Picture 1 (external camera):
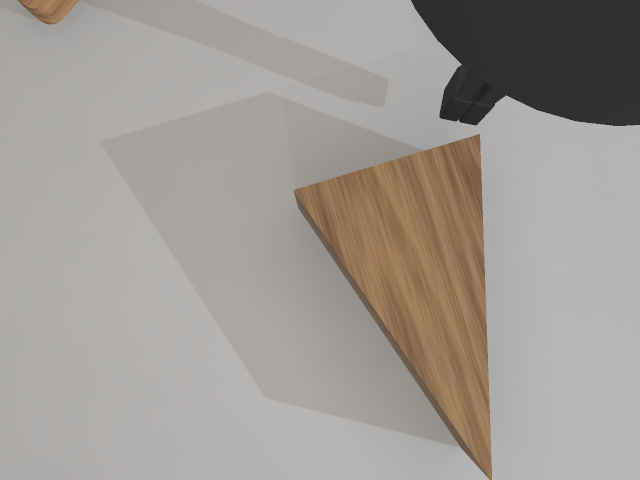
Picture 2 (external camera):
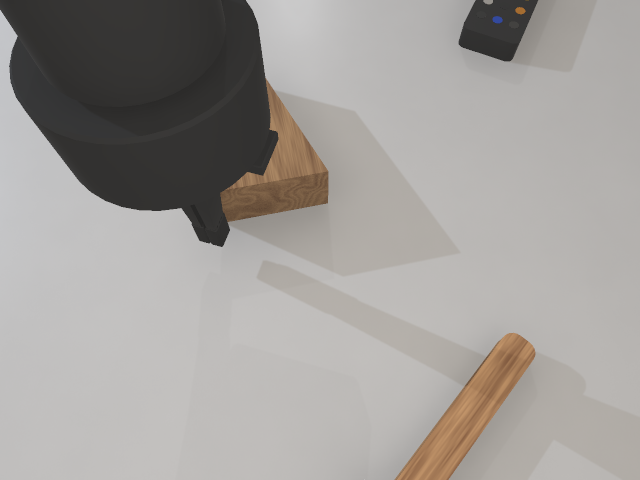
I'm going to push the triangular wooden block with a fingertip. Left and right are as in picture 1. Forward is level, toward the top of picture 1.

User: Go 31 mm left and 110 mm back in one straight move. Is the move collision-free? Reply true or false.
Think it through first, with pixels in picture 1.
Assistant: Path of the gripper's tip: (460, 106) to (382, 405)
Height above the table: 16 mm to 16 mm
After 10 mm, a finger hits the triangular wooden block at (464, 150).
Answer: false
